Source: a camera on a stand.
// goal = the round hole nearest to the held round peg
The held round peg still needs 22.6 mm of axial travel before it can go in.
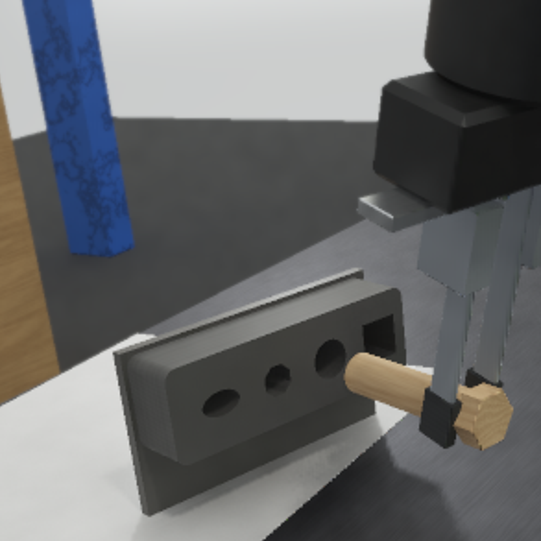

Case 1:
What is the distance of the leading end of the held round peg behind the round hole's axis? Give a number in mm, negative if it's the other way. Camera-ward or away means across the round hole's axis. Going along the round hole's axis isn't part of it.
-1.7
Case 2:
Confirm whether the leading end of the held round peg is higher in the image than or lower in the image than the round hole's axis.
lower
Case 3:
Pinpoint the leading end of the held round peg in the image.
(359, 372)
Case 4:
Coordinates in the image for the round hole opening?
(330, 359)
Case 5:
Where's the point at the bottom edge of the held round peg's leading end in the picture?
(353, 392)
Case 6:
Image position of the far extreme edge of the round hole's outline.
(344, 363)
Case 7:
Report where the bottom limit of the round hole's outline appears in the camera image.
(324, 378)
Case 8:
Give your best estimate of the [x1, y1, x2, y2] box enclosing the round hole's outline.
[314, 339, 345, 379]
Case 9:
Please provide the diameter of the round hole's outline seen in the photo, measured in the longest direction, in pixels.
41 px
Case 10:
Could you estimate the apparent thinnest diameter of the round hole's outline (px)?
30 px
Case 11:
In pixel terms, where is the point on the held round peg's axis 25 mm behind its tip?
(399, 386)
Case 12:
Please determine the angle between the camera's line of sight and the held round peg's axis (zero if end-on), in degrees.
47 degrees
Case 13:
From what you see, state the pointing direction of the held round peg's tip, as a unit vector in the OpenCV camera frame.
[-0.69, -0.26, 0.67]
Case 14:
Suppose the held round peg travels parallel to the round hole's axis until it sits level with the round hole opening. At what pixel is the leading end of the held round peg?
(326, 361)
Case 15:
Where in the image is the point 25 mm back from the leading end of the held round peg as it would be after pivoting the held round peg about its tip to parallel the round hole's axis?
(398, 385)
